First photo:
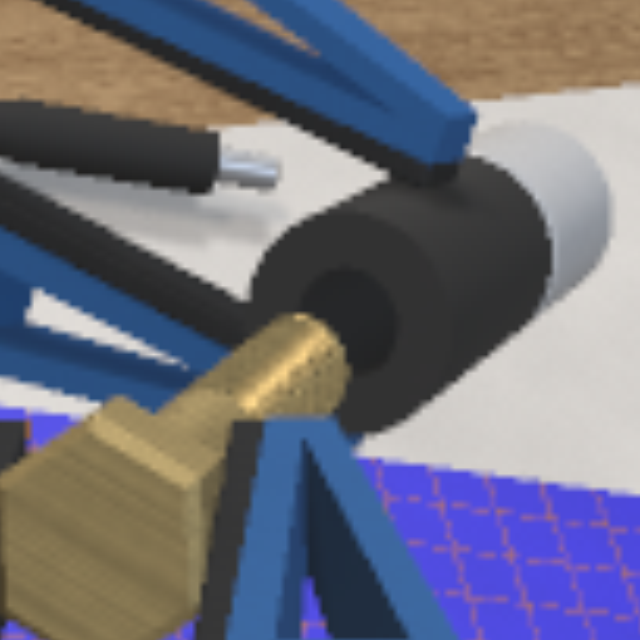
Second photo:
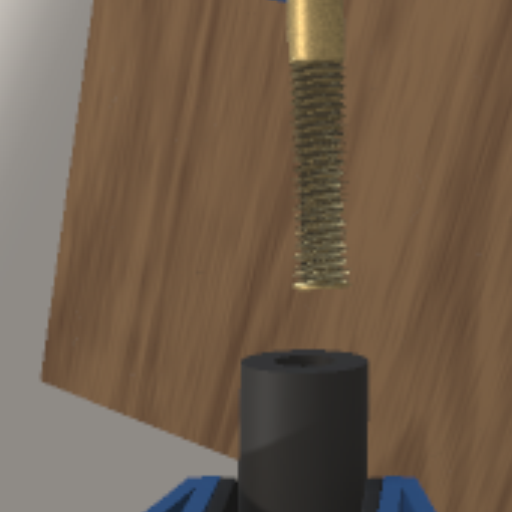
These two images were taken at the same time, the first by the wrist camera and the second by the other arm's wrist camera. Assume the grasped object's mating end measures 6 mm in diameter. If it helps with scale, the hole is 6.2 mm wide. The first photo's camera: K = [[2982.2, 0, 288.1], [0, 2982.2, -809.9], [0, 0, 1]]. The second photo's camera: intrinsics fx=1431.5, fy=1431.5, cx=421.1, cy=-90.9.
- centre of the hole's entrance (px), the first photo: (347, 322)
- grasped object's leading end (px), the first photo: (298, 369)
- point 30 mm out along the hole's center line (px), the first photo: (180, 427)
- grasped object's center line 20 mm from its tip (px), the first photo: (217, 440)
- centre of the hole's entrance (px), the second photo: (304, 360)
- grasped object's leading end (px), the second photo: (321, 288)
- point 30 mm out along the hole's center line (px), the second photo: (309, 57)
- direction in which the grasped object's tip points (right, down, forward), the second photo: [0.04, 0.98, -0.21]
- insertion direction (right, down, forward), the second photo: [-0.01, 0.99, -0.13]
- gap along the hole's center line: 7 mm
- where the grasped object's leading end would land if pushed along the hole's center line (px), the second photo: (320, 361)
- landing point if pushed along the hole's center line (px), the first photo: (333, 346)

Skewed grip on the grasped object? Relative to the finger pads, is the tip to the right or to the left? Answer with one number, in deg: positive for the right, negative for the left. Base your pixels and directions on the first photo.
9

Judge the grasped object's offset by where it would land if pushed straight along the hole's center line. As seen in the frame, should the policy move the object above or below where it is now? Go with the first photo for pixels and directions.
Above

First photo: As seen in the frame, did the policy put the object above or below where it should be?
Below

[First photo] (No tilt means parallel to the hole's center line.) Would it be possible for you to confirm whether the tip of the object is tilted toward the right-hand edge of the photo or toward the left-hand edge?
It is tilted toward the left-hand edge.

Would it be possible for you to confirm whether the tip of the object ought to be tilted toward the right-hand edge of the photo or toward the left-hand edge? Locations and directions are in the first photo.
It ought to be tilted toward the right-hand edge.

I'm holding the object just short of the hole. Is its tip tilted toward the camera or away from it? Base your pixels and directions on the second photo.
Toward the camera.

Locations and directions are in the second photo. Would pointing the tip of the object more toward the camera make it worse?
Yes
